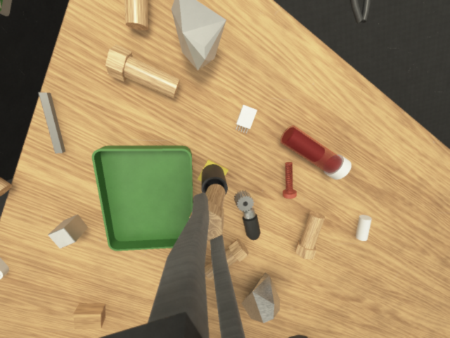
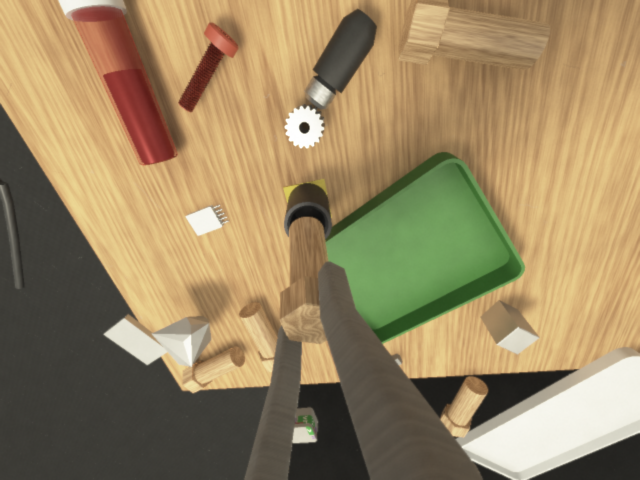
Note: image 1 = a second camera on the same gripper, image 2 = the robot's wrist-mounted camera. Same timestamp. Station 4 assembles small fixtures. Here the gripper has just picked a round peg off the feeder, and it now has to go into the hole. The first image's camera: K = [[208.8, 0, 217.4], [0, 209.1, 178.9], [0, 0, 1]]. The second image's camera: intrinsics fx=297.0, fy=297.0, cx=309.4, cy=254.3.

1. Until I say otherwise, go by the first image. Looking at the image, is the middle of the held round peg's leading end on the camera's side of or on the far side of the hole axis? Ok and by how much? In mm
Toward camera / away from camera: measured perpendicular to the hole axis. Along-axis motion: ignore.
0.2 mm to the camera's side

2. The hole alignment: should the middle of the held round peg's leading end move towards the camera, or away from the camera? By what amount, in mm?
0.2 mm away

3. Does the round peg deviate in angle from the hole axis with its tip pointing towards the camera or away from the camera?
Away

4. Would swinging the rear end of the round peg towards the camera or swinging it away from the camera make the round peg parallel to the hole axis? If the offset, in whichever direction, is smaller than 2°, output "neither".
Away

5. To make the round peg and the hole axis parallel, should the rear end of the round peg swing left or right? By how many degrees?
10° right

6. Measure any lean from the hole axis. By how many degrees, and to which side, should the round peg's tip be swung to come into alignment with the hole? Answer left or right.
10 degrees, left
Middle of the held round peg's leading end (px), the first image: [215, 192]
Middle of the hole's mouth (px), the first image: [214, 188]
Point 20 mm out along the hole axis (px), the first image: [215, 197]
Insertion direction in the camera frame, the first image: [-0.07, -0.41, 0.91]
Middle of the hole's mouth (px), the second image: [307, 225]
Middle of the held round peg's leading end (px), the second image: [306, 231]
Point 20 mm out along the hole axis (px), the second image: [307, 238]
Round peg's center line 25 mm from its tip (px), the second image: [308, 258]
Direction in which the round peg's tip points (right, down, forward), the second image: [-0.06, -0.65, 0.76]
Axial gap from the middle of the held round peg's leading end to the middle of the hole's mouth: 10.5 mm
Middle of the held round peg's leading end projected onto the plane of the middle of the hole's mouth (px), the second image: [306, 224]
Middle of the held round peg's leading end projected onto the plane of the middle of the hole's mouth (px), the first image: [215, 188]

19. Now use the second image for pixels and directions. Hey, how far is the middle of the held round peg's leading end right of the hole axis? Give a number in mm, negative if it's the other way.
-0.8
